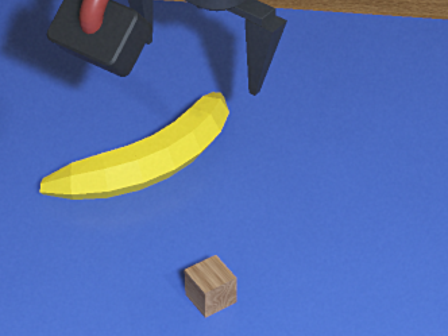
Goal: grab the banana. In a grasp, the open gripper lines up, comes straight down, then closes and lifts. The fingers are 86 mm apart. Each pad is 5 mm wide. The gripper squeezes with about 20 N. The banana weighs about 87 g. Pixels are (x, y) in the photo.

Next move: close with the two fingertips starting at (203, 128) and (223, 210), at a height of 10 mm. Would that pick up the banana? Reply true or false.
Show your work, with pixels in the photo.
Way in: a finger hits the banana at (200, 110).
Answer: false
